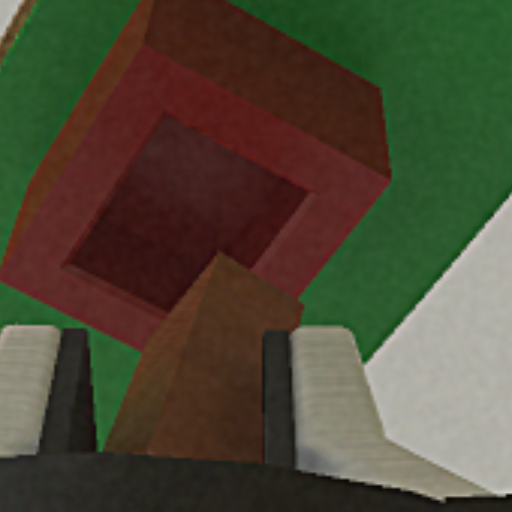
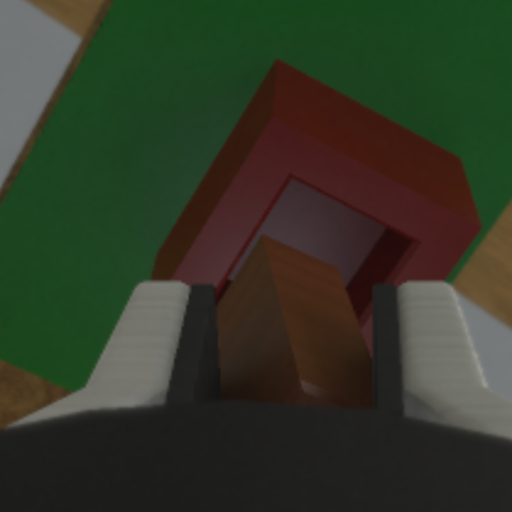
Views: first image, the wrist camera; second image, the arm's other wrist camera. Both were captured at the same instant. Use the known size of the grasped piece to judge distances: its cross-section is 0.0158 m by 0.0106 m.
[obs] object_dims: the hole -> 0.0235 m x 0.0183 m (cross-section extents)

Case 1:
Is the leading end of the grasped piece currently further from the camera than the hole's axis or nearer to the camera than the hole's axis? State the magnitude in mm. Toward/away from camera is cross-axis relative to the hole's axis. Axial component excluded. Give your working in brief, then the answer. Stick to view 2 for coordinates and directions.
View 2: tip at (266, 300), hole at (307, 281)
View 1: tip at (224, 319), hole at (185, 233)
Let g be the gap along the axis, d the offset away from view 2's camera, and s the offset to the right in view 2
s ≈ -5.1 mm
In view 2 it looks 2.2 mm out along the axis: 0.51 g + 0.86 d + 0.03 s = 2.2
In view 1 it looks 8.7 mm out along the axis: 0.57 g - 0.82 d + 0.08 s = 8.7
Solving: g = 10.7 mm, d = -3.6 mm
Final answer: nearer, 3.6 mm

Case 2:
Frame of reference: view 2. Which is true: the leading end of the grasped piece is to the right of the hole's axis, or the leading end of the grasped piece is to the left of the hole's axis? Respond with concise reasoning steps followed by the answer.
Tip at (266, 300), hole at (307, 281)
Gap along the axis ≈ 10.7 mm
Pushed straight in, it lands at (269, 256)
Its miss has a component of 39.1 px to the left
Scale that way ≈ 7.67 px/mm
Offset = 39.1 / 7.67 = 5.1 mm
Final answer: left

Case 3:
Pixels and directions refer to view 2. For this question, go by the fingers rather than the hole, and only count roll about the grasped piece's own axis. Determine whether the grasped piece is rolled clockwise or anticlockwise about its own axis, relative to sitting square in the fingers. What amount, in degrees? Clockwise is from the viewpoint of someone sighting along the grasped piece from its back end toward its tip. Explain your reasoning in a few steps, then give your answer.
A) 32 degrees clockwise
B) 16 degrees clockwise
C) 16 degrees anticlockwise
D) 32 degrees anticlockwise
Across its tip, its midline runs from (232, 286) to (299, 314)
Square in the fingers, that would run from (227, 304) to (304, 297)
So it's rolled about 32° clockwise
Final answer: A

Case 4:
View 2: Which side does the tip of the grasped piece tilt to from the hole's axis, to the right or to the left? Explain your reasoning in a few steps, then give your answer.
Tip at (266, 300)
20 mm back along its center line: (290, 400)
If it were straight, that would be at (260, 404)
The difference has a component of 29.8 px to the right
At about 9.62 px/mm, that's 29.8 / 9.62 = 3.1 mm
Its back end leans asin(3.1 / 20) = 9° that way, so its tip points to the left
Final answer: left

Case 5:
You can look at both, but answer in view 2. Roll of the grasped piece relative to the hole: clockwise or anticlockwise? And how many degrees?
clockwise, 1 degree
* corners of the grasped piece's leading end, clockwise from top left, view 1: (222, 255), (297, 301), (226, 379), (156, 337)
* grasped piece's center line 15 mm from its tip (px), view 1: (193, 413)
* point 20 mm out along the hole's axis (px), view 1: (170, 345)
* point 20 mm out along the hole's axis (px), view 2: (308, 372)
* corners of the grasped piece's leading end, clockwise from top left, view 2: (263, 237), (329, 267), (269, 361), (203, 334)
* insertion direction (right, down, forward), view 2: [-0.04, -0.34, 0.94]
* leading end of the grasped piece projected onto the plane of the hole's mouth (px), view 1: (229, 262)

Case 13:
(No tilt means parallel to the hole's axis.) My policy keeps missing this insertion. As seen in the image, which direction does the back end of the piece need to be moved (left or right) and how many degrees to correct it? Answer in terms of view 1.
Right, 9 degrees

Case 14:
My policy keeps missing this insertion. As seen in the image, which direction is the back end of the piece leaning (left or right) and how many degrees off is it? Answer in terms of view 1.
Left, 9 degrees

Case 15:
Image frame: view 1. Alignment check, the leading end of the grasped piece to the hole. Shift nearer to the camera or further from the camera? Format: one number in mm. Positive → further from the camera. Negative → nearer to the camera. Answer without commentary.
-3.3

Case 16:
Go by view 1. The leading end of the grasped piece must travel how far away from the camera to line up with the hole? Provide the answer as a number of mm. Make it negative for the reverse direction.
-3.3
